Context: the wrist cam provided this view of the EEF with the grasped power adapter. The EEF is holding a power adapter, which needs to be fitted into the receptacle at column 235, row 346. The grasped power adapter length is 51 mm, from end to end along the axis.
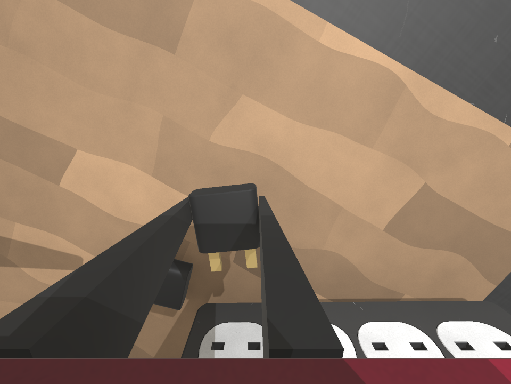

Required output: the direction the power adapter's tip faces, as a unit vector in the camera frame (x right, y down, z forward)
[0.11, 0.96, 0.25]

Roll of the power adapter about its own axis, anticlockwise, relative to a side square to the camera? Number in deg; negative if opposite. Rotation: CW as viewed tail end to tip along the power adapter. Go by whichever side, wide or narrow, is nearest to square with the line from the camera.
-10

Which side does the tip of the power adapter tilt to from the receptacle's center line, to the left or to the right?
Right

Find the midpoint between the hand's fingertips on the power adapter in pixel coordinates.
[227, 204]

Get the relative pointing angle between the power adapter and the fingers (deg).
94 degrees

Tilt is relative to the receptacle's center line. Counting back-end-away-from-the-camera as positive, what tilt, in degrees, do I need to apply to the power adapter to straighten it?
-3 degrees

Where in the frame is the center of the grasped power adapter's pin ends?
[234, 268]

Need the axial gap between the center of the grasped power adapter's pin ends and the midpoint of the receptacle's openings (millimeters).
42.4 mm

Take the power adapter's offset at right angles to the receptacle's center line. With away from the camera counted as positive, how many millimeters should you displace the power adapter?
-17.0 mm

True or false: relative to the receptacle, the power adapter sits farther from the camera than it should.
True

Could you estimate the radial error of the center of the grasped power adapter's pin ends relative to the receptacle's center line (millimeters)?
17.3 mm

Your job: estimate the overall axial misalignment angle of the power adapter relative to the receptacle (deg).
5 degrees
